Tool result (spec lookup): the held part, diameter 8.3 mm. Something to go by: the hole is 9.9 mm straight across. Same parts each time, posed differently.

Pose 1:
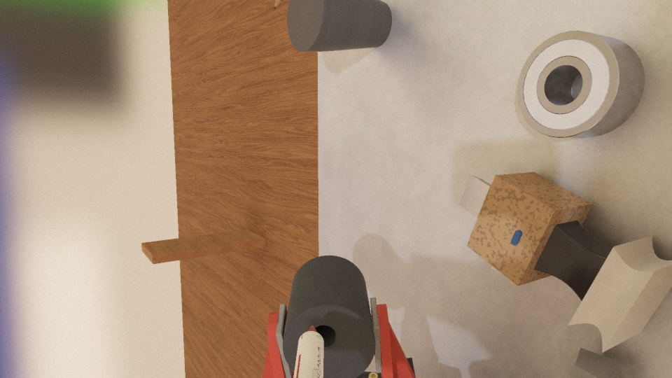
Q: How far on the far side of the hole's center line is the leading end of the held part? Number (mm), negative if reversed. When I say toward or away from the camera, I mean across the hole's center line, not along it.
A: -13
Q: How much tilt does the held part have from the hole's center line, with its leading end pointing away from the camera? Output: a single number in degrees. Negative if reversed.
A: 8.7

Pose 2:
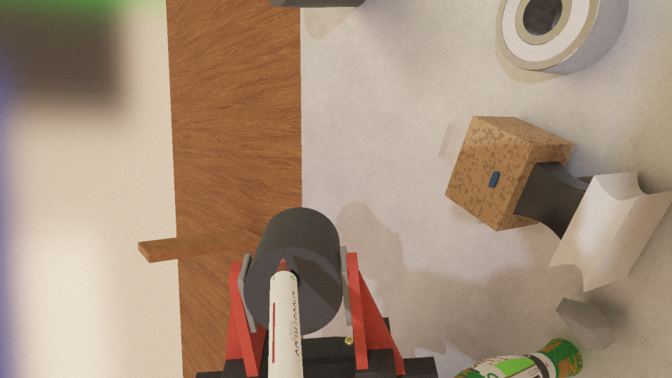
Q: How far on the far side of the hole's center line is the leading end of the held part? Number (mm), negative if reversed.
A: -13
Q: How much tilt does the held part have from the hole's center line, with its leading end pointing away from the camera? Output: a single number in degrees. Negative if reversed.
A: -8.3

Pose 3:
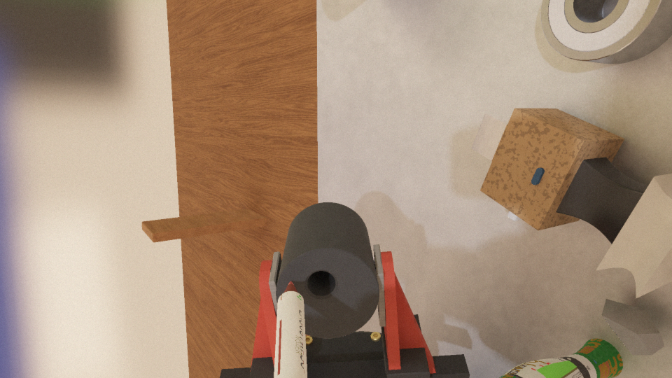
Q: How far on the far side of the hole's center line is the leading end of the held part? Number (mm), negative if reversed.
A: 0
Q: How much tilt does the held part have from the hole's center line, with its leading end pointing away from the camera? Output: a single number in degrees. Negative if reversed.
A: -0.3

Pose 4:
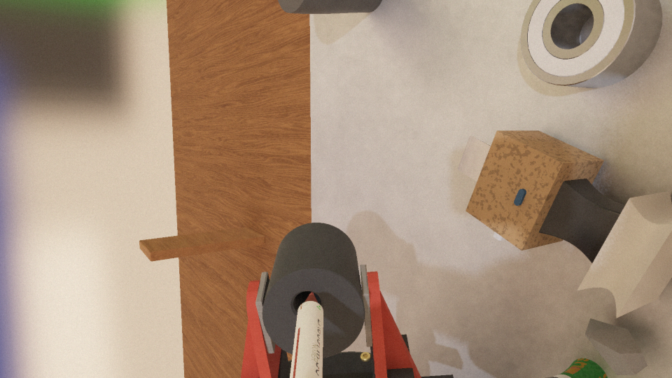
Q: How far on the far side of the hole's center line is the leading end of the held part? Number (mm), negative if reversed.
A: -5
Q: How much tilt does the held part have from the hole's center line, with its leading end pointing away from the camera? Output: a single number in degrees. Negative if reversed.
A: 0.0

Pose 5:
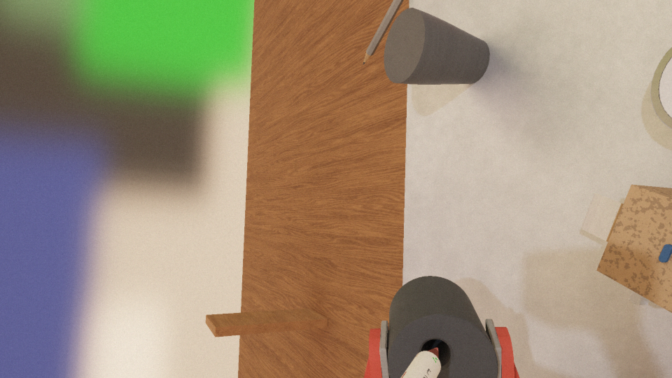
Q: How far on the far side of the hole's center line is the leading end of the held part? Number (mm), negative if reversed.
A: -2
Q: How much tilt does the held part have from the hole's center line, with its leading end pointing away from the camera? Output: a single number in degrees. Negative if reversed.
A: 4.7

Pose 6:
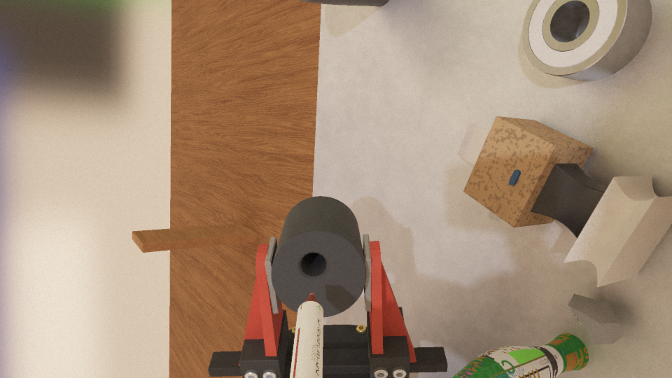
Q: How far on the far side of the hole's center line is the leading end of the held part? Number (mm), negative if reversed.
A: 3
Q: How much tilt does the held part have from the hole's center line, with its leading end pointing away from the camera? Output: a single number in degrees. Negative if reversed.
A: -0.3

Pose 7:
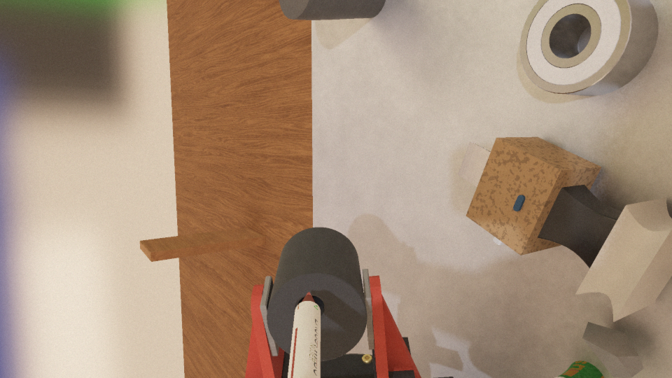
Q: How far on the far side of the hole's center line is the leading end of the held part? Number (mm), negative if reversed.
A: -8
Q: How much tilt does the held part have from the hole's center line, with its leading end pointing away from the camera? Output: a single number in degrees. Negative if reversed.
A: 0.0

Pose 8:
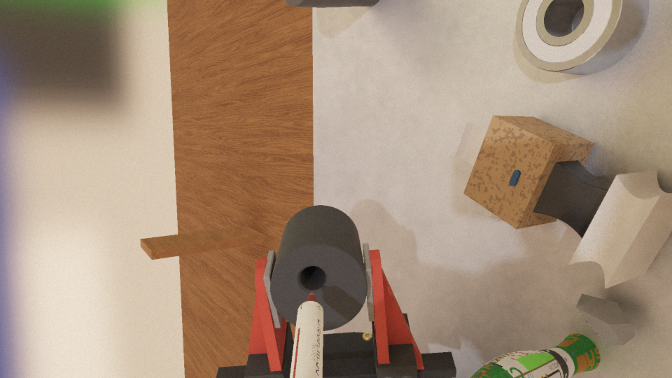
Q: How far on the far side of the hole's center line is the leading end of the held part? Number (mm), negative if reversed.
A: 0
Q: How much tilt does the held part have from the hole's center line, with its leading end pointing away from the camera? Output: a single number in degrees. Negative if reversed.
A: 0.0
